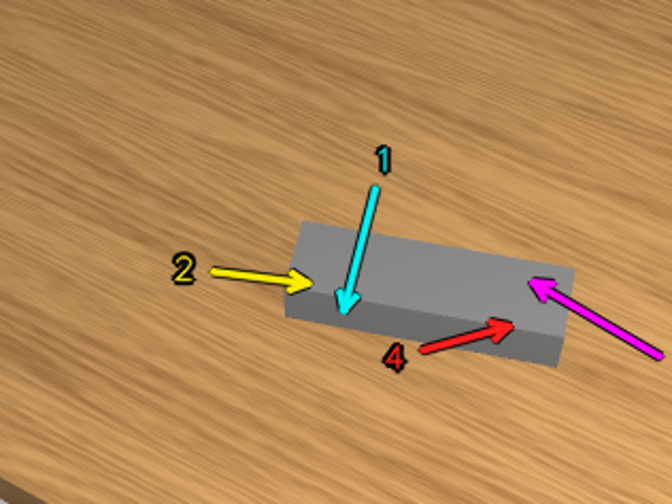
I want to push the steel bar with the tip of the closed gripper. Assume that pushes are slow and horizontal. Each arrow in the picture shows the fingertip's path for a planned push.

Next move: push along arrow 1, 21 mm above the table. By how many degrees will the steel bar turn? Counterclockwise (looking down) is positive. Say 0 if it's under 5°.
38

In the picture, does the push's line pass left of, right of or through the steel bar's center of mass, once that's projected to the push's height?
Left of it

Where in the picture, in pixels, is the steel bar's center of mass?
(428, 293)

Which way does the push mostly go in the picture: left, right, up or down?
down
